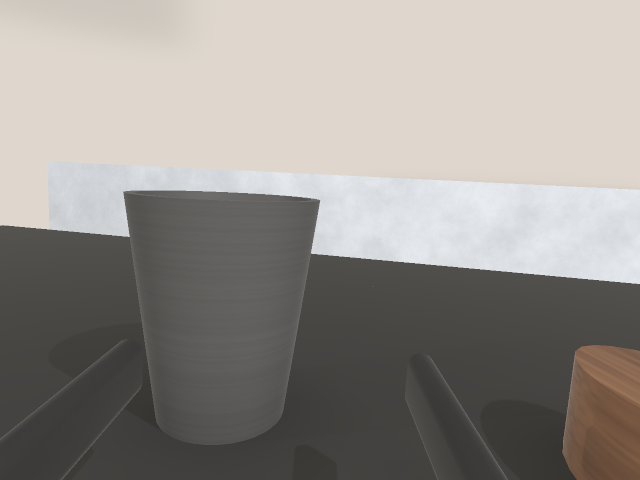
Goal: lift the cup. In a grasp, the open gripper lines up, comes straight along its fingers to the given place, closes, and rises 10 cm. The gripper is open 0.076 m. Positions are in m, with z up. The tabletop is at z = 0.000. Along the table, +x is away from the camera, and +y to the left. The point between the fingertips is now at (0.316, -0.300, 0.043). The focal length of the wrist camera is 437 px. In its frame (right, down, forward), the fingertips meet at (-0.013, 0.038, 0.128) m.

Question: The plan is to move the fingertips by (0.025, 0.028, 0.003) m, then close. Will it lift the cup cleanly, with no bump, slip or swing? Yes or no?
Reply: No

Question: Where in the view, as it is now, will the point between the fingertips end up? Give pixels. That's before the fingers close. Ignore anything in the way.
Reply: (202, 328)

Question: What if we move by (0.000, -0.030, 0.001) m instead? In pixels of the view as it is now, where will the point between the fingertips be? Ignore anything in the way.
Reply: (376, 373)

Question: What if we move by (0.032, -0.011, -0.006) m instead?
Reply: (313, 351)
